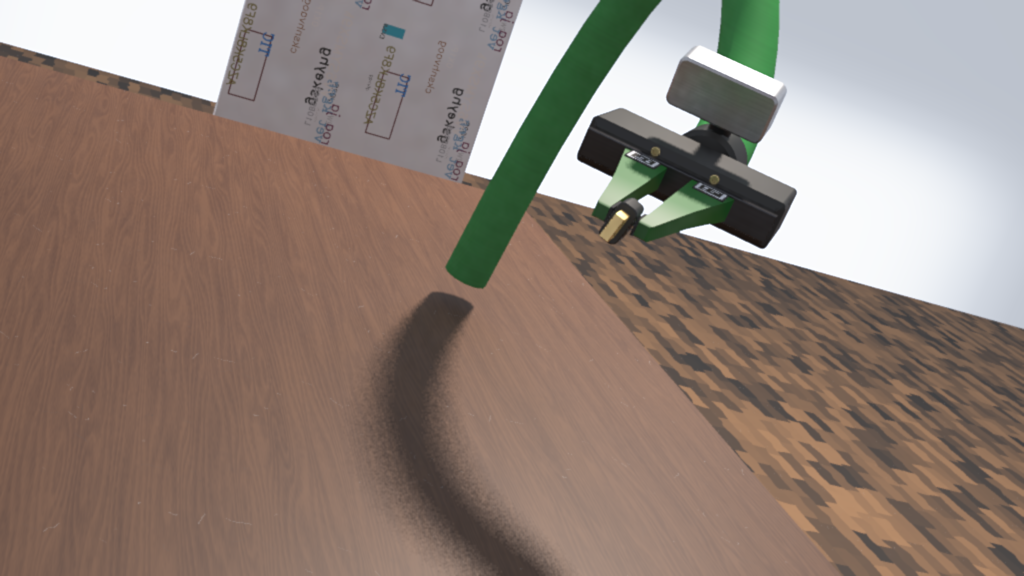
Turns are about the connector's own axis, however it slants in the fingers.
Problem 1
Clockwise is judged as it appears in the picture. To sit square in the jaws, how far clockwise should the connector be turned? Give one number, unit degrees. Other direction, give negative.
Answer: -12.8
